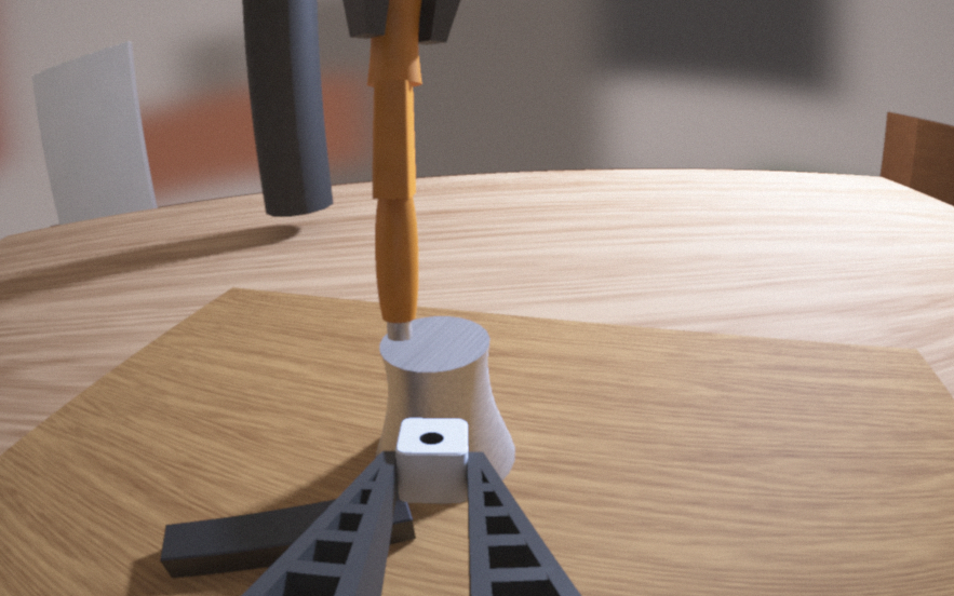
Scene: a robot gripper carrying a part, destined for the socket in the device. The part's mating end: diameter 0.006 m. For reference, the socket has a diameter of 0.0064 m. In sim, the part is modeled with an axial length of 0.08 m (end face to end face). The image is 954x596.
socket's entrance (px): (431, 438)
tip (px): (399, 337)
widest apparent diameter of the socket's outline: 24 px
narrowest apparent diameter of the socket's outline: 13 px
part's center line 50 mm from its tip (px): (394, 122)
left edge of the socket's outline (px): (419, 438)
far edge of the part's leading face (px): (399, 332)
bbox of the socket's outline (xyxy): [419, 432, 443, 444]
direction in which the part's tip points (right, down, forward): [0.00, 0.96, 0.27]
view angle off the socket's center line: 58°
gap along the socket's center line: 28 mm
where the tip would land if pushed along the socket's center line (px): (404, 437)
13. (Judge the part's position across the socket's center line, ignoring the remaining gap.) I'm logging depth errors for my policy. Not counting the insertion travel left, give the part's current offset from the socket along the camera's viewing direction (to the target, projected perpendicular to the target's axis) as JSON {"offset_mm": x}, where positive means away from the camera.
{"offset_mm": 1}
